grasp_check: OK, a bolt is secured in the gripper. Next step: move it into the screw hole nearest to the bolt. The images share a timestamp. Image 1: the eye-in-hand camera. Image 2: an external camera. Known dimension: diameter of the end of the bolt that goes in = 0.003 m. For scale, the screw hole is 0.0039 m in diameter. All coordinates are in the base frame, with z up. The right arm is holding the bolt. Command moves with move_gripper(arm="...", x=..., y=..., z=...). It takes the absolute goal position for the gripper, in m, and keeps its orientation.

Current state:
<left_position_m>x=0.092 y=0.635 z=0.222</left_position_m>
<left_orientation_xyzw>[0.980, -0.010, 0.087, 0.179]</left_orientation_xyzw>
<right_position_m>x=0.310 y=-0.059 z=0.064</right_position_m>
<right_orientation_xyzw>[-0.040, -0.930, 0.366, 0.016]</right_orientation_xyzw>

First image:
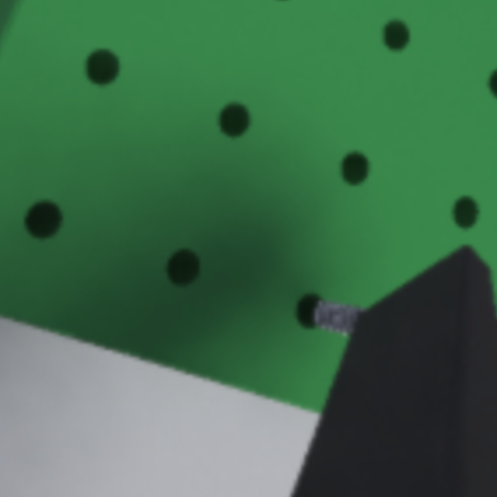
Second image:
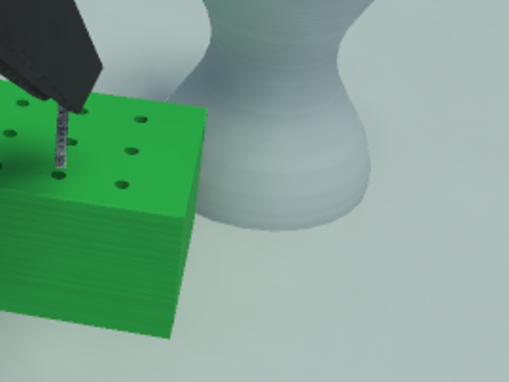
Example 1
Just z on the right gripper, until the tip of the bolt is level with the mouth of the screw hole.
move_gripper(arm="right", x=0.310, y=-0.059, z=0.061)
